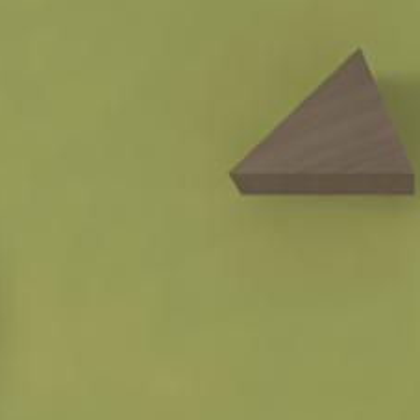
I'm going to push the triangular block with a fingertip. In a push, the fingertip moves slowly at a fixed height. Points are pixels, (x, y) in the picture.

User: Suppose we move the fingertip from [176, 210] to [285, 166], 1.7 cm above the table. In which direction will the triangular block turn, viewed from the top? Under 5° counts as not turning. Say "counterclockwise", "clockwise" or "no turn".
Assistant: no turn
